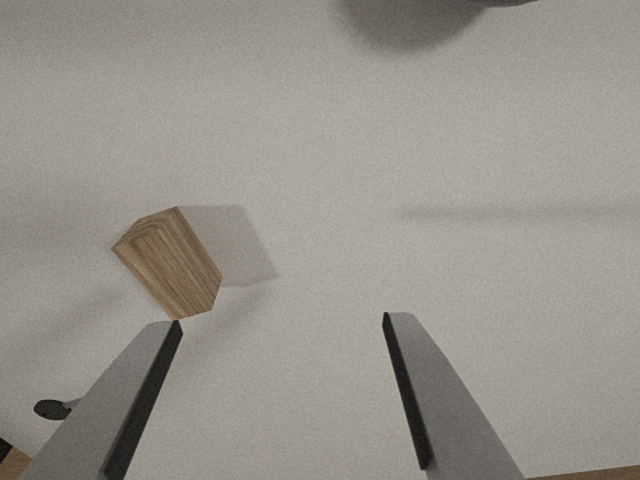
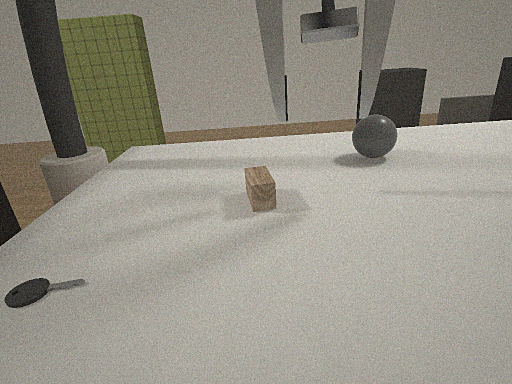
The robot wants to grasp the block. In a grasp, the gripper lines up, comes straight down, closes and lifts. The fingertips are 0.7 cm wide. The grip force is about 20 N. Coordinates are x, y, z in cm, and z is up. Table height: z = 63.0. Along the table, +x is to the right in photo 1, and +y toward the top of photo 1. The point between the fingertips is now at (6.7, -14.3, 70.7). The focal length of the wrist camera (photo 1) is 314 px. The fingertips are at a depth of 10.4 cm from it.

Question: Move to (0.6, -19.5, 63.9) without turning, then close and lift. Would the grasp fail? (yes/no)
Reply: yes
